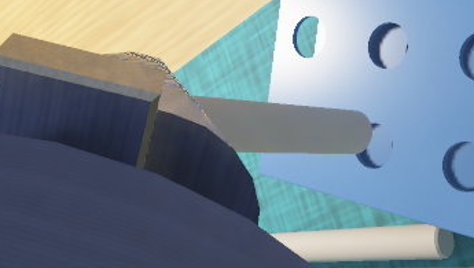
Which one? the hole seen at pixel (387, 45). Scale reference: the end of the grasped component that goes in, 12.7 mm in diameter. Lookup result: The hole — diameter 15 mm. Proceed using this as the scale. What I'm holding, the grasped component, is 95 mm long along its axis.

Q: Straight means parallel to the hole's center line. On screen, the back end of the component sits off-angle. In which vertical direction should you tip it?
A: Down

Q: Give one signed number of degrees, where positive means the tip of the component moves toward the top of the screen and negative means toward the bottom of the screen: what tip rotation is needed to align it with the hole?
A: 2

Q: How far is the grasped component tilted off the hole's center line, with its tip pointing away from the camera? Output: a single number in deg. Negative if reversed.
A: +1

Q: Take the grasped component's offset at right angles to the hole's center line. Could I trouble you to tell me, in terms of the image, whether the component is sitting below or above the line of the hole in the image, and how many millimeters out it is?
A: Below, 26.9 mm

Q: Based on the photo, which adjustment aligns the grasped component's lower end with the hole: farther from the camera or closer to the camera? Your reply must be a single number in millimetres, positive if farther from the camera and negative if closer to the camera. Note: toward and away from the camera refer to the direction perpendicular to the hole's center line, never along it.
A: +8.6

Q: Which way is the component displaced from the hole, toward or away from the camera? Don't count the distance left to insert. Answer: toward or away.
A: toward
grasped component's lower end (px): (355, 132)
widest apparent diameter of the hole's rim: 47 px
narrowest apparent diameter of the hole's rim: 40 px
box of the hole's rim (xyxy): [367, 22, 408, 69]
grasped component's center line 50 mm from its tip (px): (236, 125)
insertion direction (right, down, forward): [0.70, 0.01, 0.71]
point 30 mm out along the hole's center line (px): (330, 37)

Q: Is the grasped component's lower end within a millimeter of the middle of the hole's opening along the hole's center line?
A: no
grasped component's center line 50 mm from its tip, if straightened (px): (233, 133)
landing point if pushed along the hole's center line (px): (404, 132)
